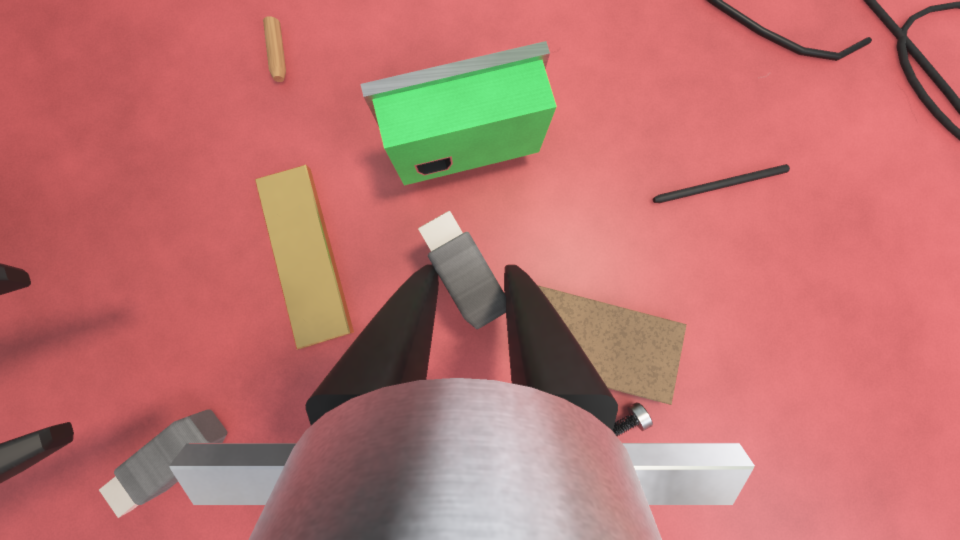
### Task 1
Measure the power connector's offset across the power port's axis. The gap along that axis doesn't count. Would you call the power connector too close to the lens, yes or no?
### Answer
Yes
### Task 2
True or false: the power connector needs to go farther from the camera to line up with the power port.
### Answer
True
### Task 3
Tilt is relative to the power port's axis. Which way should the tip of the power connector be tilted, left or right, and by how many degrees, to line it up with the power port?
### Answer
Right, 16 degrees
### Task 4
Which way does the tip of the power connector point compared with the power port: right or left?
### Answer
Left
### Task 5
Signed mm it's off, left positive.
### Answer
5.6 mm
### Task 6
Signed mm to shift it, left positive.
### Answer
-5.6 mm
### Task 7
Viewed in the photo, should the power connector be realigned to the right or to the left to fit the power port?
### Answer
Right
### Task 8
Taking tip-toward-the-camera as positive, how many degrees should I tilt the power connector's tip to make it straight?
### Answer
-6 degrees
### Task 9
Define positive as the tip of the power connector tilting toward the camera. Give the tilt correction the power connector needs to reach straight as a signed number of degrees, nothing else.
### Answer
-6
